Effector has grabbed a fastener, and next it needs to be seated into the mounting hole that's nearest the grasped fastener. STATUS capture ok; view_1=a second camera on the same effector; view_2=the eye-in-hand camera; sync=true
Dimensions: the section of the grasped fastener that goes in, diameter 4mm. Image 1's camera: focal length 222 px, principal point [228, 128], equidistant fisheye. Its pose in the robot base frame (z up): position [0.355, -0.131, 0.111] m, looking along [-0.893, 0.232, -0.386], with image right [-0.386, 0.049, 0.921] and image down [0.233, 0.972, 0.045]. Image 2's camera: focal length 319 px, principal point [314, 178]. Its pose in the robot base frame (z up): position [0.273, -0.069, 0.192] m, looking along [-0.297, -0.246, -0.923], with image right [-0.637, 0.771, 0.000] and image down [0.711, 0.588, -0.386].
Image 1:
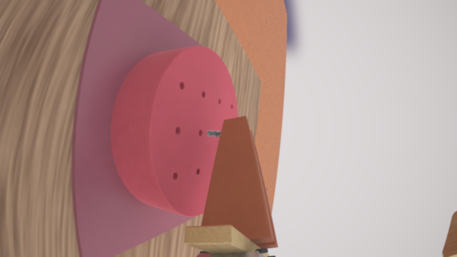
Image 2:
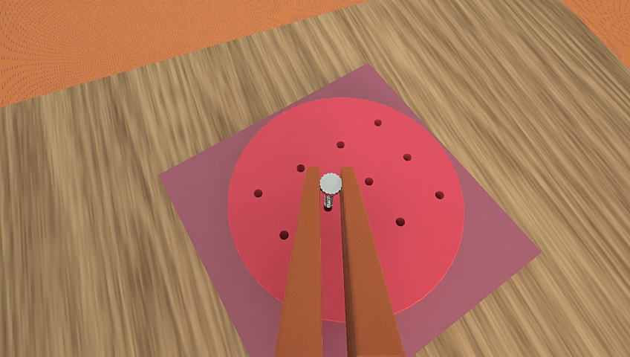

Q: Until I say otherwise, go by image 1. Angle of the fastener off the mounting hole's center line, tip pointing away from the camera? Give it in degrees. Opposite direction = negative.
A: 0
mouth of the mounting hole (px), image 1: [200, 132]
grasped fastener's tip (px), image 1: [208, 133]
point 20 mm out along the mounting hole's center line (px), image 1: [228, 134]
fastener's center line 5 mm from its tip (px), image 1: [215, 133]
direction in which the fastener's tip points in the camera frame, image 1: [-0.92, -0.05, 0.39]
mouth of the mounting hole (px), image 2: [328, 207]
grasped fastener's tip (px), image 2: [328, 203]
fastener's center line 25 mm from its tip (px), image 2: [330, 185]
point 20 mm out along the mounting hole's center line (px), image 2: [329, 194]
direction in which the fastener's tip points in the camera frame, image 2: [0.00, 0.39, 0.92]
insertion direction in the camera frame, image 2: [0.00, 0.39, 0.92]
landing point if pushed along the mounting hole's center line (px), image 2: [328, 207]
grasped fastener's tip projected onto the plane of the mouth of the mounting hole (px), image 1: [200, 132]
